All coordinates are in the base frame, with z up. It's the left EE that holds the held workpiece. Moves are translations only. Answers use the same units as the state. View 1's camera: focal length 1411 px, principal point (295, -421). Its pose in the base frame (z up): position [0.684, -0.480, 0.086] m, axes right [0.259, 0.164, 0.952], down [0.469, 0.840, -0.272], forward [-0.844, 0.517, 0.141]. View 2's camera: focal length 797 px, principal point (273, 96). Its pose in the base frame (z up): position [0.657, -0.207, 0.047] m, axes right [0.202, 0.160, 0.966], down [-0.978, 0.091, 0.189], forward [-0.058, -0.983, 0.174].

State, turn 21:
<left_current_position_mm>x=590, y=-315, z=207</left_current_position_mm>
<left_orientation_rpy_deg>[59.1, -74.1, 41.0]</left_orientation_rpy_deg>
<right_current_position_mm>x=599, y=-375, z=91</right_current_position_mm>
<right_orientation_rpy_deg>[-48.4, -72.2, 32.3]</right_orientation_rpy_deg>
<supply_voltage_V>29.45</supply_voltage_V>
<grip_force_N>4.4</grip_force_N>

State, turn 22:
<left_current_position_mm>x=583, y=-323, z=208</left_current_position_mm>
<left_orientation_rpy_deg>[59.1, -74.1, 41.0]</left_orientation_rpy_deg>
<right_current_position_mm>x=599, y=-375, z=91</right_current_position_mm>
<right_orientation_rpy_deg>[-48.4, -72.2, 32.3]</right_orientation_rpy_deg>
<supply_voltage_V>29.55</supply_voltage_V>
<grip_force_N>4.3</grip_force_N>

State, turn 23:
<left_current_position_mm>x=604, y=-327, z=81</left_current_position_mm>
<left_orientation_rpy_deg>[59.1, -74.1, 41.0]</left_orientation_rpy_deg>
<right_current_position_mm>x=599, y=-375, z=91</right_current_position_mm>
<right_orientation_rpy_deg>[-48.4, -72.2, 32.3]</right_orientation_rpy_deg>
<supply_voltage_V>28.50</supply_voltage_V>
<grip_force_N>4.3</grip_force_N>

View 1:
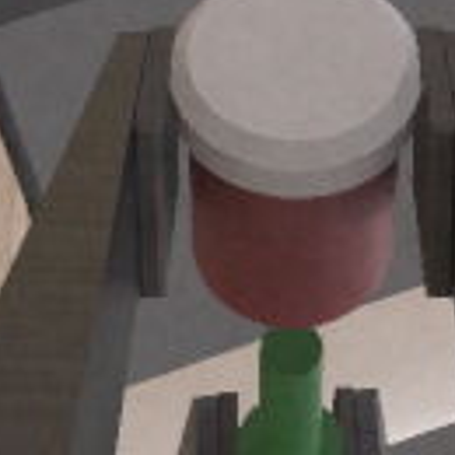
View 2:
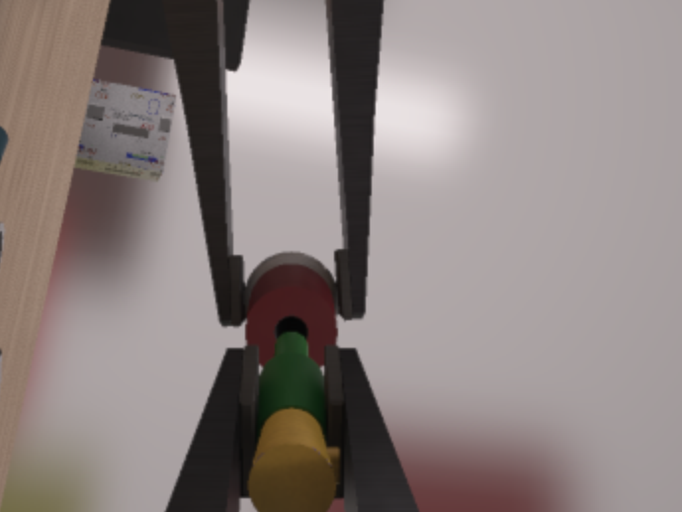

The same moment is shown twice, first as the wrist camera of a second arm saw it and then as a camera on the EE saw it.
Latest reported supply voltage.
28.50 V
